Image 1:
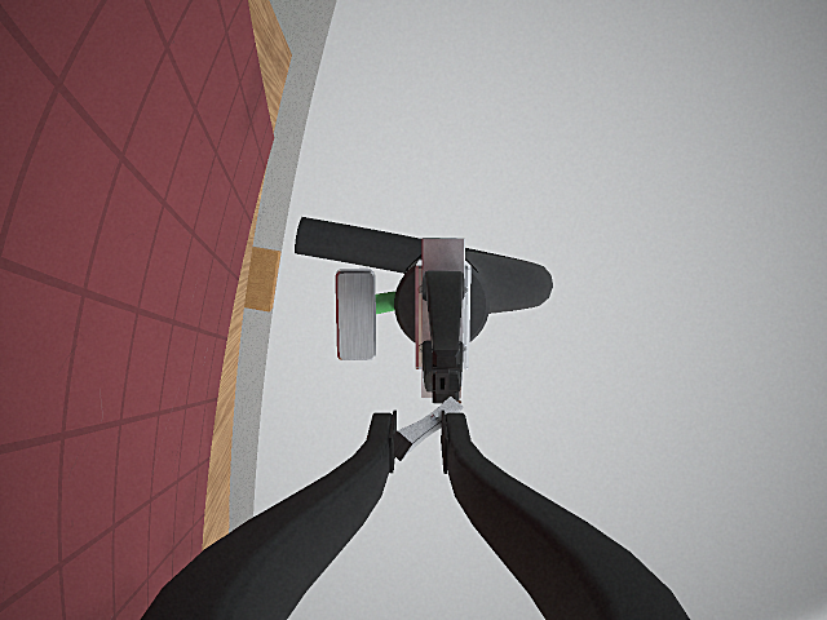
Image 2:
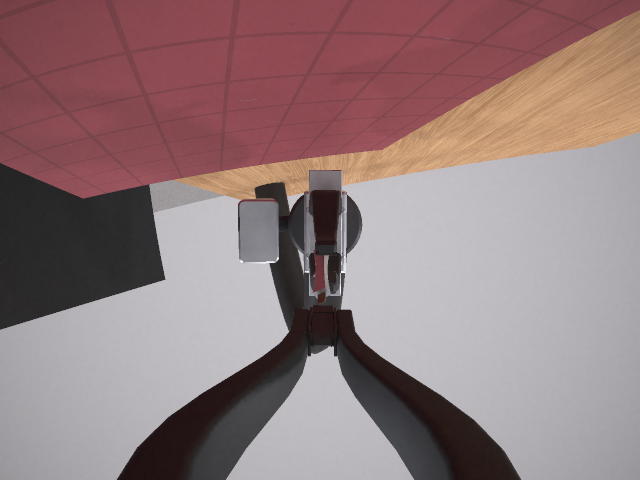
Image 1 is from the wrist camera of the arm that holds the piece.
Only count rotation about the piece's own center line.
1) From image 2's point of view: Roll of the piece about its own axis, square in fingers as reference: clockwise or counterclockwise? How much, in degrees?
counterclockwise, 31.2 degrees
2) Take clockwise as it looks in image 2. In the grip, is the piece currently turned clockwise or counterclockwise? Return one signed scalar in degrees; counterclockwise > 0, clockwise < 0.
+31.2
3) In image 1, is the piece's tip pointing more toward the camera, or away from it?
away
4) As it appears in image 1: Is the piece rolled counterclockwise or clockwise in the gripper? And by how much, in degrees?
clockwise, 31.2 degrees
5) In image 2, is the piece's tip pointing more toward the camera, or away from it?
toward
